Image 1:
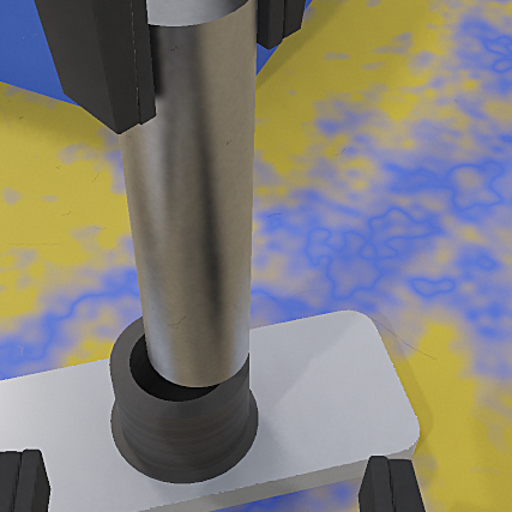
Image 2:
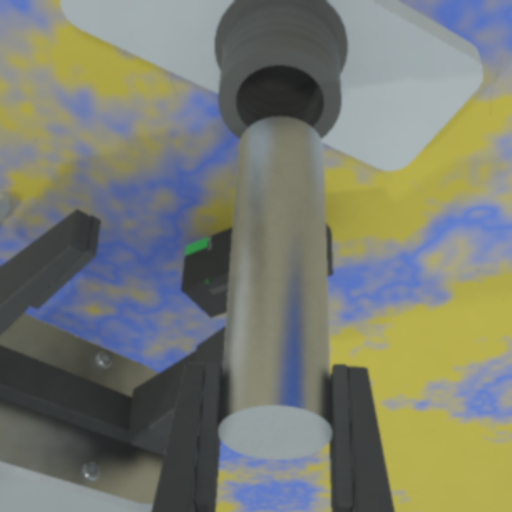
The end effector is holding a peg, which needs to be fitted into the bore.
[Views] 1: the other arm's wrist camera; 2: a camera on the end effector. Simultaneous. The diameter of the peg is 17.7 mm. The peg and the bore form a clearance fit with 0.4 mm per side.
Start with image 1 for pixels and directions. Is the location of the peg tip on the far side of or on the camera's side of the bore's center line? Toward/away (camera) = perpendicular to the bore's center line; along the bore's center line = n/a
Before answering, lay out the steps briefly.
Image 1: tip at (198, 345), bore at (179, 360)
Image 2: tip at (280, 151), bore at (279, 103)
Let g be the gap along the axis, d the offset away from image 1's camera, and s the offset to the right in image 1
s ≈ 3.5 mm
In image 1 it looks 2.2 mm out along the axis: 0.61 g + 0.8 d - 0.01 s = 2.2
In image 2 it looks 9.4 mm out along the axis: 0.6 g - 0.63 d + 0.49 s = 9.4
Solving: g = 8.7 mm, d = -3.9 mm
Final answer: camera's side

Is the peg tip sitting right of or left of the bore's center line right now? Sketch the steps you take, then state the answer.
Tip at (198, 345), bore at (179, 360)
Gap along the axis ≈ 8.8 mm
Pushed straight in, it lands at (199, 375)
Its miss has a component of 19.1 px right
Scale that way ≈ 5.49 px/mm
Offset = 19.1 / 5.49 = 3.5 mm
Final answer: right
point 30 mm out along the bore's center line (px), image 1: (169, 243)
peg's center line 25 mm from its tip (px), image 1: (192, 242)
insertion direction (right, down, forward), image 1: [0.02, 0.55, 0.83]
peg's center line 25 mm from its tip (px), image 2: (279, 240)
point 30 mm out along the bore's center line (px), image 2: (277, 206)
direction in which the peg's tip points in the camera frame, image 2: [0.01, -0.81, 0.58]
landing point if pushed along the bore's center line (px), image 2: (281, 124)
